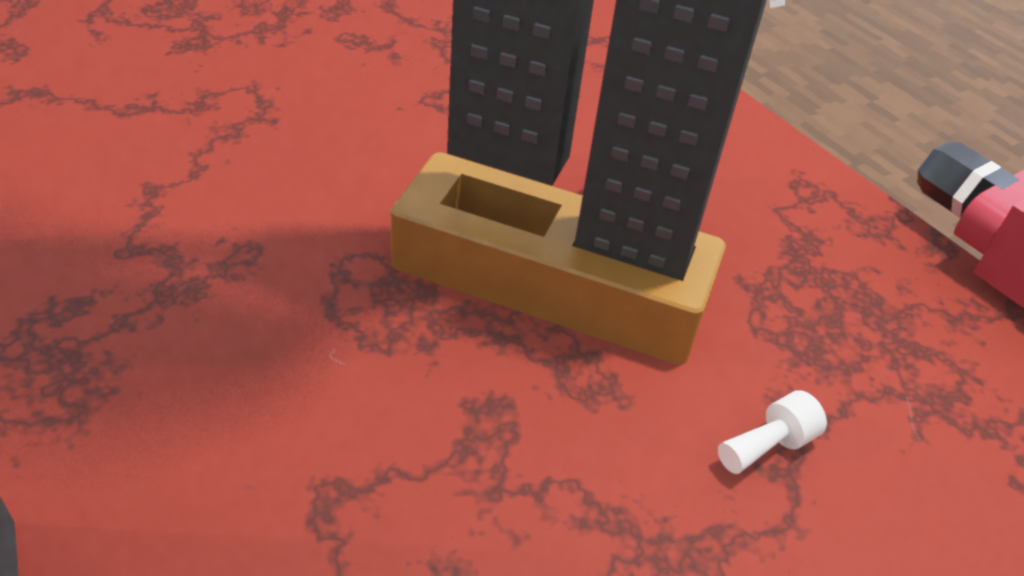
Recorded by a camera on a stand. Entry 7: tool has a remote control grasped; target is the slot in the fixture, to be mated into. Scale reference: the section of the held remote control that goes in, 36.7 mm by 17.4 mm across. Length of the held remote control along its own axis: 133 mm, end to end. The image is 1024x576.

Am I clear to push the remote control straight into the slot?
Not yet. Shift the remote control 0.9 mm left and 1.8 mm towards the camera. Then guide it straight in.
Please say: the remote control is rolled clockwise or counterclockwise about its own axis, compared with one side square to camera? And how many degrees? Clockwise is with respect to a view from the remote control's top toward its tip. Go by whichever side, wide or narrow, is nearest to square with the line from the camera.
clockwise, 18°
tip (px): [508, 156]
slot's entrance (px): [501, 204]
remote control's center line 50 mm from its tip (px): [522, 18]
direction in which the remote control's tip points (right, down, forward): [-0.08, 0.71, 0.70]
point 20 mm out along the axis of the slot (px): [505, 157]
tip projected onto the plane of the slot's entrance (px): [504, 201]
